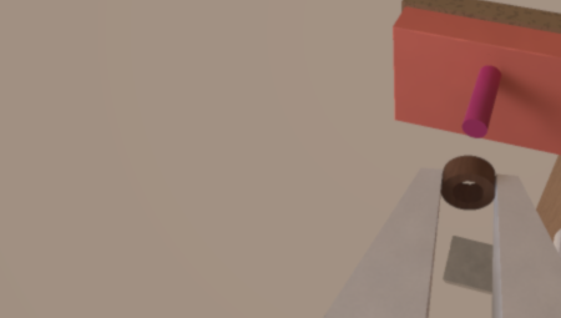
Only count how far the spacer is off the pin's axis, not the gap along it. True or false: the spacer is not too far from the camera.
False
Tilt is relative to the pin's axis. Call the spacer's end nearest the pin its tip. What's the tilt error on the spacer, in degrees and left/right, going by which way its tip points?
10° left
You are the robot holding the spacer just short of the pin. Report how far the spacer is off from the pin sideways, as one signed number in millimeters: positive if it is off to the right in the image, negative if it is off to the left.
+2 mm
